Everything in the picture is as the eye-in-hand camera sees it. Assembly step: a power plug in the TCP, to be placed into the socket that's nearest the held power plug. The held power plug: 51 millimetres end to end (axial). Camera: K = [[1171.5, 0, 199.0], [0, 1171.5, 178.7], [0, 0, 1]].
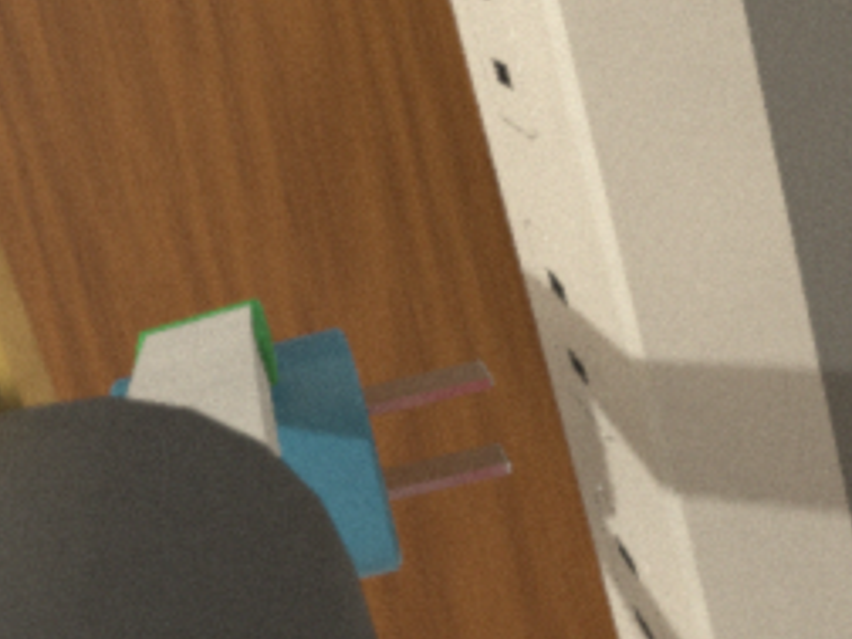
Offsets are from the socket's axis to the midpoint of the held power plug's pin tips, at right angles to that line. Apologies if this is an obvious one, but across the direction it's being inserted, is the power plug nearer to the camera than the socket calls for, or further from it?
nearer
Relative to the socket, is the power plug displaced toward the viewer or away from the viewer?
Toward the viewer
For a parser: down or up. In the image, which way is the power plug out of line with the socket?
down
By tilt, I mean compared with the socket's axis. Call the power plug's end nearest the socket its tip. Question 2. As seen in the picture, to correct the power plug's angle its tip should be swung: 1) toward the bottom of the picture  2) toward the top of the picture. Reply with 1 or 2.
2
